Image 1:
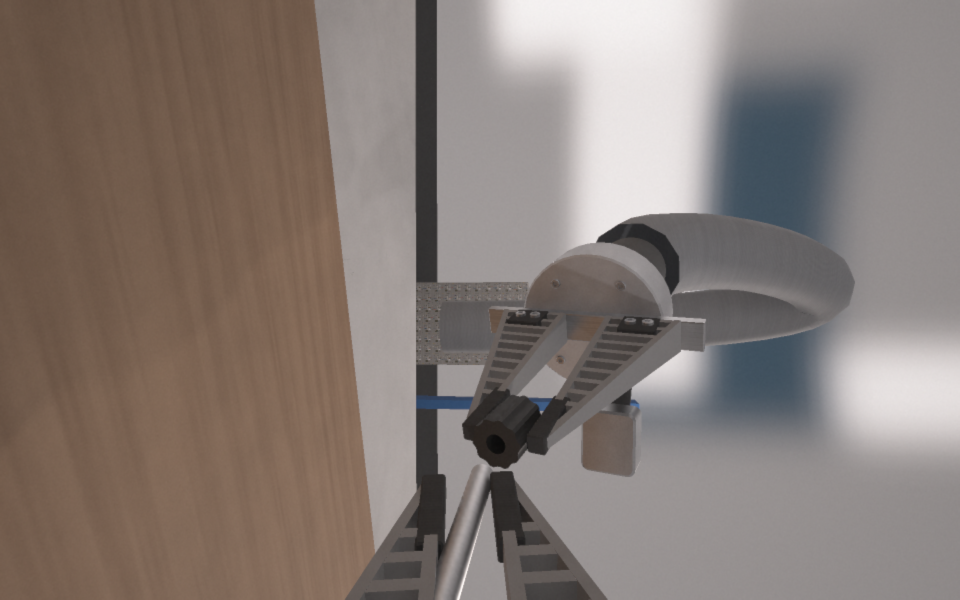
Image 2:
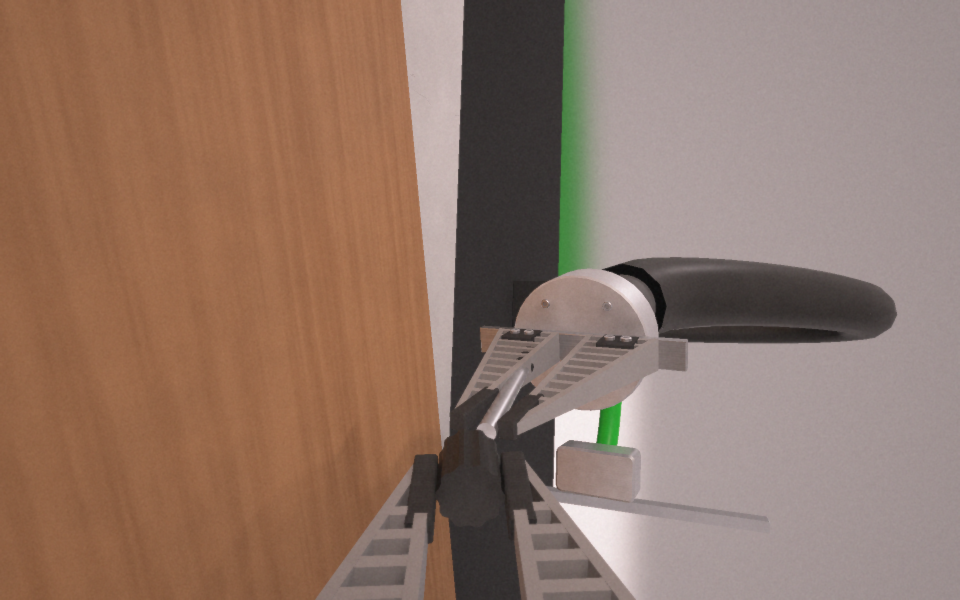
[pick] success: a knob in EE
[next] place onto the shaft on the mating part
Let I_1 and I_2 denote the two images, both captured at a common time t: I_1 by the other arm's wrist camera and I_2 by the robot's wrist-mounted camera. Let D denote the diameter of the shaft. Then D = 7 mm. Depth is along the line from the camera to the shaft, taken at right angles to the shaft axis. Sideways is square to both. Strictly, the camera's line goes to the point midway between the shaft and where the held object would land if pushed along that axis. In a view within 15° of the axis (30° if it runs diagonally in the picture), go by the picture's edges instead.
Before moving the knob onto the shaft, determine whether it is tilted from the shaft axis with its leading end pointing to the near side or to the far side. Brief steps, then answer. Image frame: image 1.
Leading end at (495, 444)
20 mm back along its center line: (519, 419)
If it were straight, that would be at (504, 417)
The difference has a component of 3.8 px to the near side
At about 2.38 px/mm, that's 3.8 / 2.38 = 1.6 mm
Its tail end leans asin(1.6 / 20) = 5° that way, so its leading end points to the far side
Answer: Far side

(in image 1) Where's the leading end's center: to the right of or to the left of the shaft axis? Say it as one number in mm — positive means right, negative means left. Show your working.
Leading end at (495, 444), shaft at (482, 474)
Gap along the axis ≈ 21.8 mm
Pushed straight on, it lands at (484, 481)
Its miss has a component of 3.6 px right
Scale that way ≈ 3.35 px/mm
Offset = 3.6 / 3.35 = 1.1 mm
Answer: 1.1

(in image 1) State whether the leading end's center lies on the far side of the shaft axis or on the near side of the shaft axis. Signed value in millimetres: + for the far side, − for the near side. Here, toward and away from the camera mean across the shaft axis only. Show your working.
Image 1: leading end at (495, 444), shaft at (482, 474)
Image 2: leading end at (469, 456), shaft at (486, 432)
Let g be the gap along the axis, d the offset away from image 1's camera, and s the offset to the right in image 1
s ≈ 1.1 mm
In image 1 it looks 10.7 mm out along the axis: 0.57 g - 0.82 d = 10.7
In image 2 it looks -0.9 mm across the axis (right is positive): -0.73 d + 0.68 s = -0.9
Solving: g = 22.0 mm, d = 2.3 mm
Answer: 2.3
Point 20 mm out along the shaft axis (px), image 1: (493, 440)
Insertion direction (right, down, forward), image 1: [-0.19, 0.25, -0.95]
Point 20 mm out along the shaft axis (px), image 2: (470, 460)
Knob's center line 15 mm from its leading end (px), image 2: (469, 482)
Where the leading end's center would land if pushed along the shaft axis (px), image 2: (486, 426)
